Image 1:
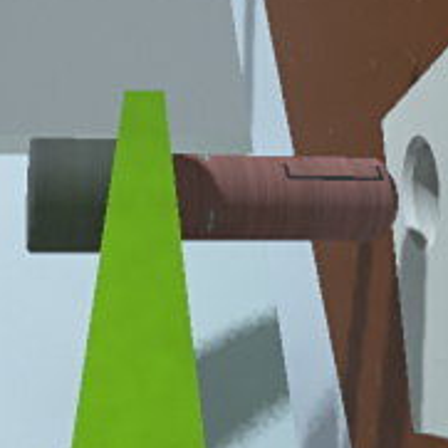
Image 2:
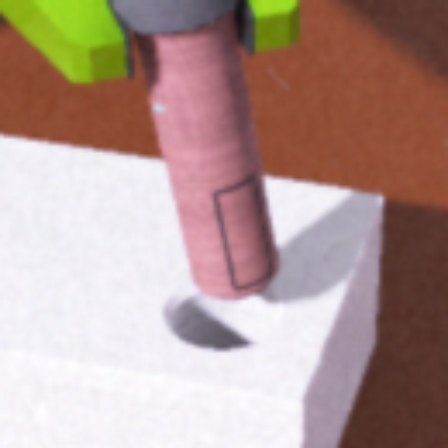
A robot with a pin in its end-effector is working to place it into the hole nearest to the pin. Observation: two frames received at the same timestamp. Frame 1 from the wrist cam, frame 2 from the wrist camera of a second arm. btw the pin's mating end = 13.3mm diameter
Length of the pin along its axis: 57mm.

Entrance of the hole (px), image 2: (222, 312)
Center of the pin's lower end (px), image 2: (238, 283)
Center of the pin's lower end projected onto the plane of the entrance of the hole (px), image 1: (415, 200)
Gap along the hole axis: 5.0 mm
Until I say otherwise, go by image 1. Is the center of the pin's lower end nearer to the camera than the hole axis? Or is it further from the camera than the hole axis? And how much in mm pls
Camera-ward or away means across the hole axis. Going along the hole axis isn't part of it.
Further, 2.2 mm
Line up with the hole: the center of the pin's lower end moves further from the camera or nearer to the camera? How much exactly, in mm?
Nearer, 2.2 mm
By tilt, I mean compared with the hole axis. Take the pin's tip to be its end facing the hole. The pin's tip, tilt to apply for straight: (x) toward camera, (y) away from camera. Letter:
x
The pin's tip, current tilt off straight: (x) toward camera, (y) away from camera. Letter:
y
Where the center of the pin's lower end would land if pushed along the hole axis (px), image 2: (239, 312)
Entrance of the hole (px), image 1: (419, 192)
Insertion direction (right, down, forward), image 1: [1.00, 0.00, 0.00]
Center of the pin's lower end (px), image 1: (384, 200)
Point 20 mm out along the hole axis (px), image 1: (293, 192)
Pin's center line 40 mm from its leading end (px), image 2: (181, 14)
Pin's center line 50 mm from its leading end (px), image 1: (73, 195)
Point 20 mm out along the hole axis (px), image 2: (219, 193)
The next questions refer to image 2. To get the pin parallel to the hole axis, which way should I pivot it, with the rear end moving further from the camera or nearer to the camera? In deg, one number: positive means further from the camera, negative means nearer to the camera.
-4.3
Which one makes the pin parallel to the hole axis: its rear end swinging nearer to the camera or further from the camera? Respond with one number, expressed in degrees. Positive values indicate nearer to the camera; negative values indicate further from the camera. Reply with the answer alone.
4.3
